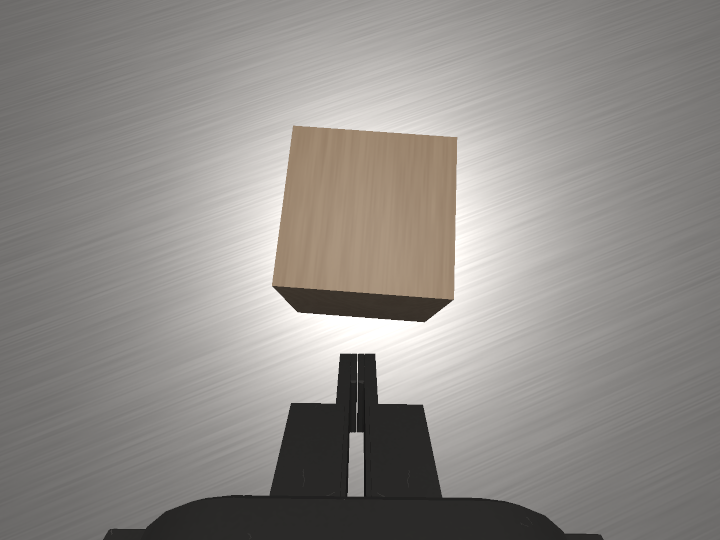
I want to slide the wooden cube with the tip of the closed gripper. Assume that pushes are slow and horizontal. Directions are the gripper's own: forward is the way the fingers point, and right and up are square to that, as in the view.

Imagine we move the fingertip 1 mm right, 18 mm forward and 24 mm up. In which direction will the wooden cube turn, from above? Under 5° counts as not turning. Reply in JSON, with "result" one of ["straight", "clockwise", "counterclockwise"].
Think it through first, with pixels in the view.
The push goes from [357, 377] to [362, 284].
In the view, it goes mostly up.
The center of mass is at [367, 236].
The push's line passes through the center of mass.
Pushing up, through the center of mass, slides it with almost no turn.
Answer: {"result": "straight"}
